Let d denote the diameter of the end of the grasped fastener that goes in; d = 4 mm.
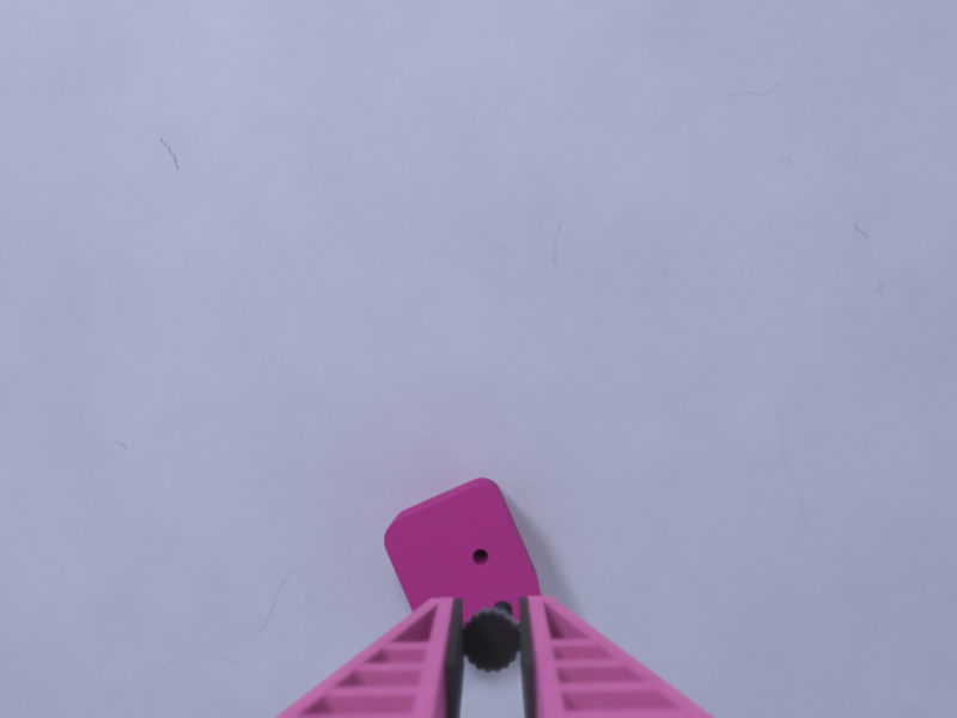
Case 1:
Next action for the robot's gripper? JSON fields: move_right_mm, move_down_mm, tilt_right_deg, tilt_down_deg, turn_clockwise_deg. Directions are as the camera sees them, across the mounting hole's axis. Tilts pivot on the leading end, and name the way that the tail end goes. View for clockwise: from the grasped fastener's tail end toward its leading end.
{"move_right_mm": -5.8, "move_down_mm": 9.5, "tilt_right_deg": 6, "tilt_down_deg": 2, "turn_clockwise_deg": 0}
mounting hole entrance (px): (480, 557)
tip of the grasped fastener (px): (503, 611)
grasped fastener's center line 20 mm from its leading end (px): (490, 641)
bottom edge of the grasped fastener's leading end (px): (503, 622)
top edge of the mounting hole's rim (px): (480, 549)
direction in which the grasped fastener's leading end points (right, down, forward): [0.13, 0.06, 0.99]
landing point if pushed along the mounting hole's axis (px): (500, 524)
